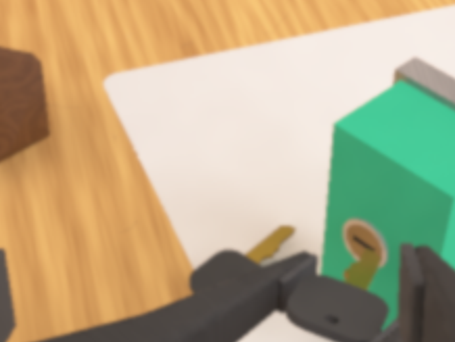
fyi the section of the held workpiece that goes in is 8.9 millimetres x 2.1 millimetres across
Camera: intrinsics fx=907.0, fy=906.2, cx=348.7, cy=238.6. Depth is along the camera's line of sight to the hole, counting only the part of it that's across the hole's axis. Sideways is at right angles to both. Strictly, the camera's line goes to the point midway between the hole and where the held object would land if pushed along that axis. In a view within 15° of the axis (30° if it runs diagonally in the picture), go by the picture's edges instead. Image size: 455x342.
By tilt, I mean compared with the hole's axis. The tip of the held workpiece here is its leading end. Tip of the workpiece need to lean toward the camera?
Yes
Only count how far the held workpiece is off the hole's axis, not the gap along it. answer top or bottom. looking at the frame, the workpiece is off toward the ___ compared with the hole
bottom
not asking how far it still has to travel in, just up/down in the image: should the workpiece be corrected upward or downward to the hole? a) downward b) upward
b
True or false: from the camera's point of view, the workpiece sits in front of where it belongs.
True
